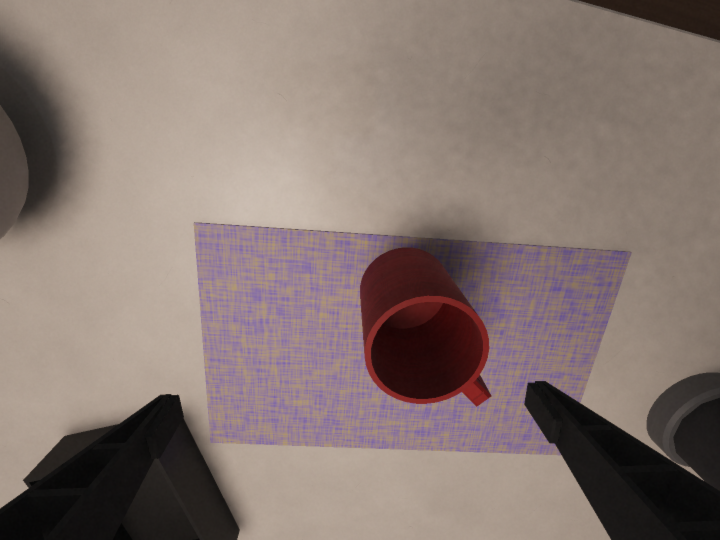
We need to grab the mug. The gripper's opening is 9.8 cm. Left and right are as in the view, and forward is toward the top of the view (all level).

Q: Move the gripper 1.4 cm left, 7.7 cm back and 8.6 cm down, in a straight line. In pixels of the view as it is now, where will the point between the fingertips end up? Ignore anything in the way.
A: (328, 409)

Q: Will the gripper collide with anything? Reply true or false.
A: false

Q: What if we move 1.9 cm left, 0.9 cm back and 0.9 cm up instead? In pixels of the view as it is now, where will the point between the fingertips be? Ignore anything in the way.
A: (287, 450)

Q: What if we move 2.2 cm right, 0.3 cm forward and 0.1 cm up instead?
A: (435, 392)

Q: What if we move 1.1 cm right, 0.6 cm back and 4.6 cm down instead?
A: (381, 335)
